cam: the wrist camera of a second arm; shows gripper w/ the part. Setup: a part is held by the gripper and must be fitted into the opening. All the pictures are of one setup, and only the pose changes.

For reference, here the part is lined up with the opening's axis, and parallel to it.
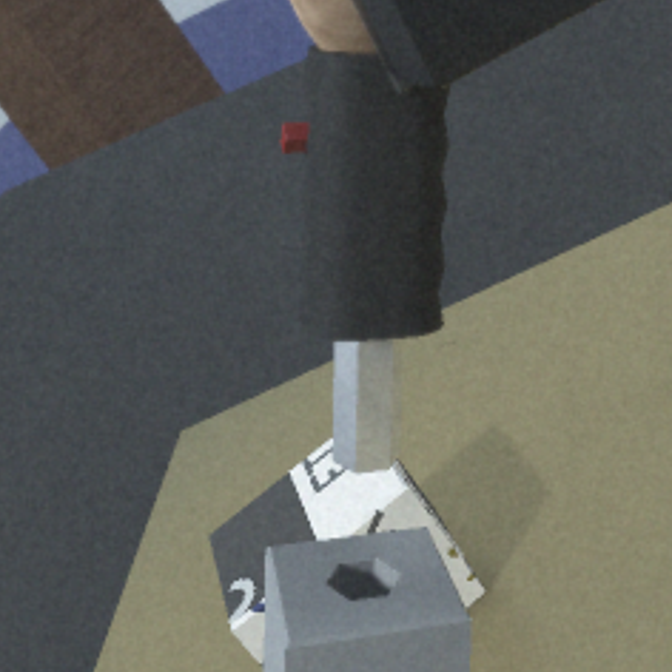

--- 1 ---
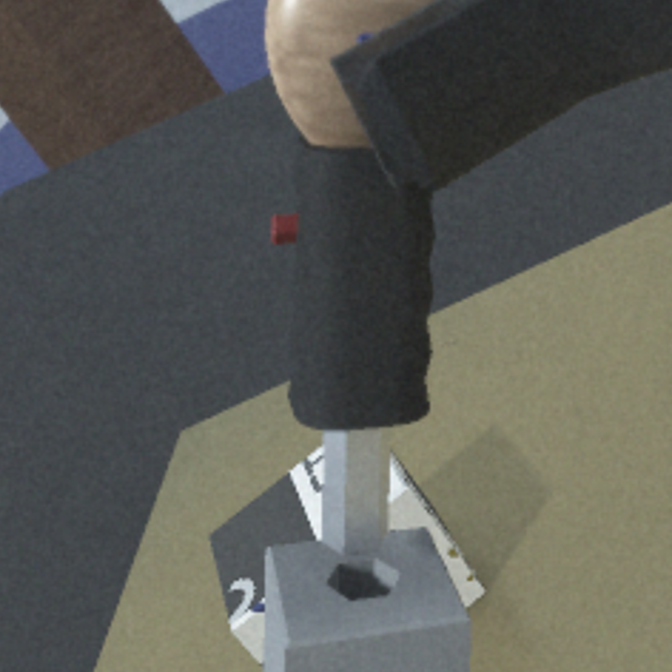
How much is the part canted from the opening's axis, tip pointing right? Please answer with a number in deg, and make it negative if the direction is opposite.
0
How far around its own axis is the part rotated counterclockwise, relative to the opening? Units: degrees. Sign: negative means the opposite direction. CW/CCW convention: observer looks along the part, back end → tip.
0
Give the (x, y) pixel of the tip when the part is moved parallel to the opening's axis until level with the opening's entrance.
(354, 569)
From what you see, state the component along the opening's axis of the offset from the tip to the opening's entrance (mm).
3.1 mm

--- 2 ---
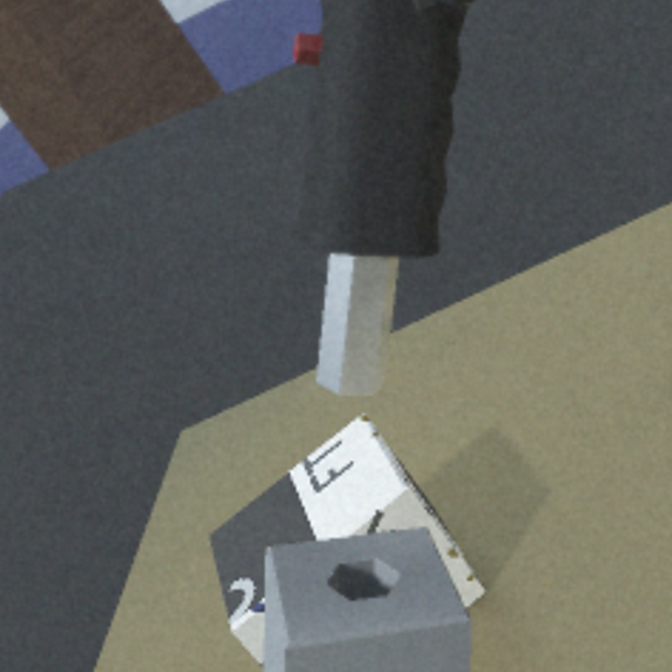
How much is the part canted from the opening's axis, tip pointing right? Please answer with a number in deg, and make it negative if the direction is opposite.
-5
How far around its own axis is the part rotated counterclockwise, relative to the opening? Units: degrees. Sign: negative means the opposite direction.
0
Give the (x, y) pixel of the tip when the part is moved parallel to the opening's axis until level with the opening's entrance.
(346, 581)
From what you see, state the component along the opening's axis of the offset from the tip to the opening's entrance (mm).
19.3 mm

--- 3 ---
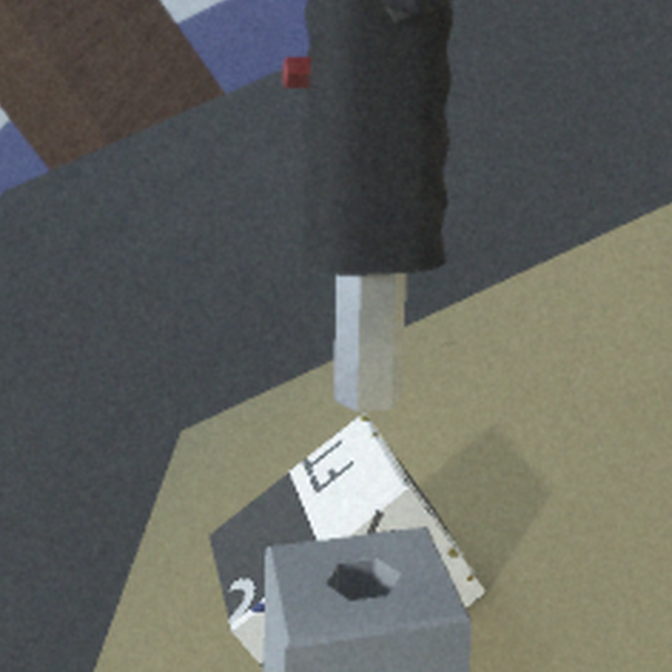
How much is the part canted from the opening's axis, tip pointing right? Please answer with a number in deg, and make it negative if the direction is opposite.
0
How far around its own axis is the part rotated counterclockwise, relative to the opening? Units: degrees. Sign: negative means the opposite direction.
0
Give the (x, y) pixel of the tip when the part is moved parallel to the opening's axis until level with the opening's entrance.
(364, 578)
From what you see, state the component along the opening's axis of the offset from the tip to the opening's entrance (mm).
17.7 mm

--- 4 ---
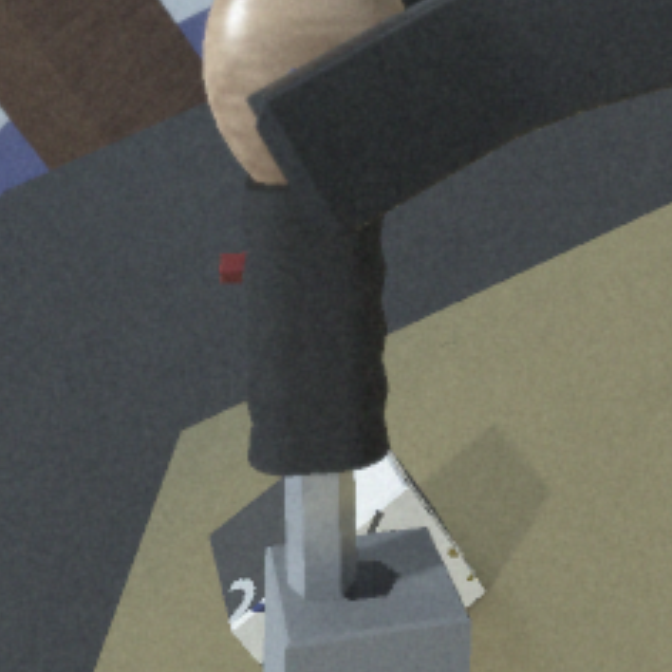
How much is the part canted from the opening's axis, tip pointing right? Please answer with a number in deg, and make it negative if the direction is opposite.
+2
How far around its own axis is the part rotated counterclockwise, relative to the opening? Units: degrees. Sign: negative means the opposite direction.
-8
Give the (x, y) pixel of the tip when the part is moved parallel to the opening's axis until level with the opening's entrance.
(322, 585)
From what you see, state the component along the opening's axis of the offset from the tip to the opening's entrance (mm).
0.3 mm
